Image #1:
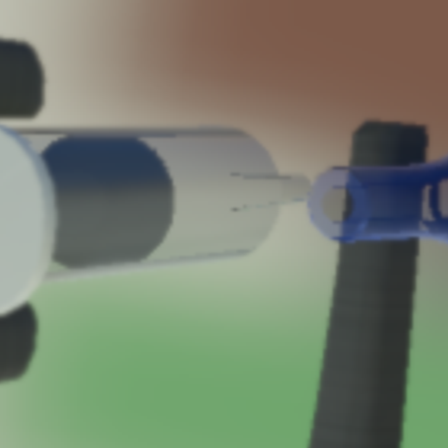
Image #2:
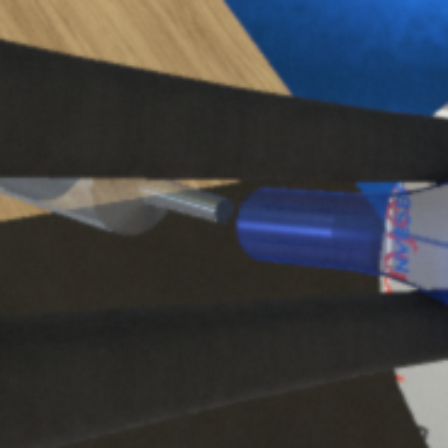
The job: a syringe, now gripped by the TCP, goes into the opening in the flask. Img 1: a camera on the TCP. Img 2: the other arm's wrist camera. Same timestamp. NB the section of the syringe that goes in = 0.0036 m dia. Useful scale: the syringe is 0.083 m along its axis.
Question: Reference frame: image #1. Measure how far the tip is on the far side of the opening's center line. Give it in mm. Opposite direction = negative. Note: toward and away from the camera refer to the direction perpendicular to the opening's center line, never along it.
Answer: -1.1
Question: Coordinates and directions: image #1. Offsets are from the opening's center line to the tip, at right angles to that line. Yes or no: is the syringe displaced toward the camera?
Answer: Yes
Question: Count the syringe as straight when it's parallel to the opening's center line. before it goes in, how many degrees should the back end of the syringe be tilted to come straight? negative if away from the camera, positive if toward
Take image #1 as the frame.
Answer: -8°
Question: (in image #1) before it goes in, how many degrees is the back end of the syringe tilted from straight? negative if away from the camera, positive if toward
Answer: +8°
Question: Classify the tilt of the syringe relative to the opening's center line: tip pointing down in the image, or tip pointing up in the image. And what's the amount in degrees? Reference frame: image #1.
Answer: up, 1°
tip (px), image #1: (299, 188)
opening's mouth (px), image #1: (337, 204)
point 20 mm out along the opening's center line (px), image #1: (226, 207)
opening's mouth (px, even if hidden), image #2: (261, 223)
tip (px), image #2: (224, 211)
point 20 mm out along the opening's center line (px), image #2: (151, 213)
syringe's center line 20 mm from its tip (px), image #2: (122, 180)
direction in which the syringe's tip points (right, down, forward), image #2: [0.74, 0.17, -0.65]
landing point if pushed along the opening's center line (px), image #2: (274, 215)
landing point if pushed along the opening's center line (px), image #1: (345, 187)
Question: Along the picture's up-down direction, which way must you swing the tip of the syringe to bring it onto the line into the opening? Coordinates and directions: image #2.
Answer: Upward
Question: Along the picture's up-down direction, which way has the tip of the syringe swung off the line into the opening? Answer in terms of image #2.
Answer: Downward
